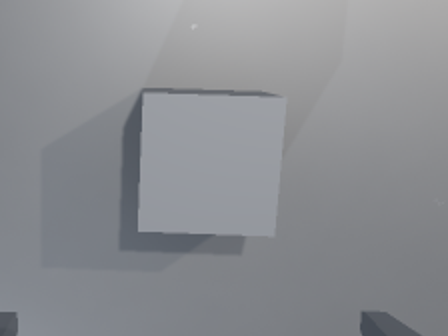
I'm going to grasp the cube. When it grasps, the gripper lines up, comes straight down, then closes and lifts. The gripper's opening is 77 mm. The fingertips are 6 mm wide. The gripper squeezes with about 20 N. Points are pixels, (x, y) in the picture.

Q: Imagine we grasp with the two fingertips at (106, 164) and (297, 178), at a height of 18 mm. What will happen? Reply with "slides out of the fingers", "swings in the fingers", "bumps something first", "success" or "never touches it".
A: success
